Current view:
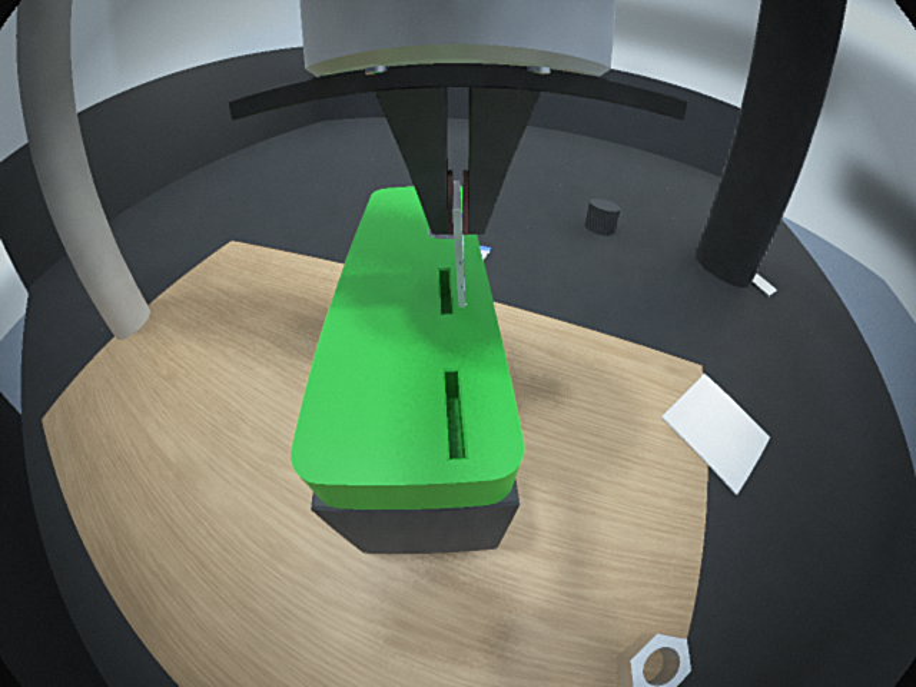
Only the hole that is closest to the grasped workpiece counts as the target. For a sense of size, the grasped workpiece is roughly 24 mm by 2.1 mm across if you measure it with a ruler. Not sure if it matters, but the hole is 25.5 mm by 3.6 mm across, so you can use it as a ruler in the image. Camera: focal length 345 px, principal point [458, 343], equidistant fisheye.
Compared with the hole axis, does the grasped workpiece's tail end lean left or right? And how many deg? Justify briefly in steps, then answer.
Leading end at [461, 284]
30 mm back along its center line: [457, 199]
If it were straight, that would be at [462, 199]
The difference has a component of 5.4 px left
At about 3.53 px/mm, that's 5.4 / 3.53 = 1.5 mm
Its tail end leans asin(1.5 / 30) = 3° that way, so its leading end points right
So: 3 degrees left
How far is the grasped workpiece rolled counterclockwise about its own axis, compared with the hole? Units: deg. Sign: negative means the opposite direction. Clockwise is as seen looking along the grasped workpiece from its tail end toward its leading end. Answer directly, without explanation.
-4
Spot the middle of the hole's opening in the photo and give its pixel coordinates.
[445, 289]
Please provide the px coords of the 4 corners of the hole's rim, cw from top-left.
[439, 269], [448, 268], [452, 312], [441, 313]
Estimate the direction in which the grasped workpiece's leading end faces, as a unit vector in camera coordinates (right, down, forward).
[0.05, 0.70, 0.71]
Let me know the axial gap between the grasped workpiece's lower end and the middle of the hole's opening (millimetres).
2.6
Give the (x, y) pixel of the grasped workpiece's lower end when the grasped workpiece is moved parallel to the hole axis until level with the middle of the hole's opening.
[461, 290]
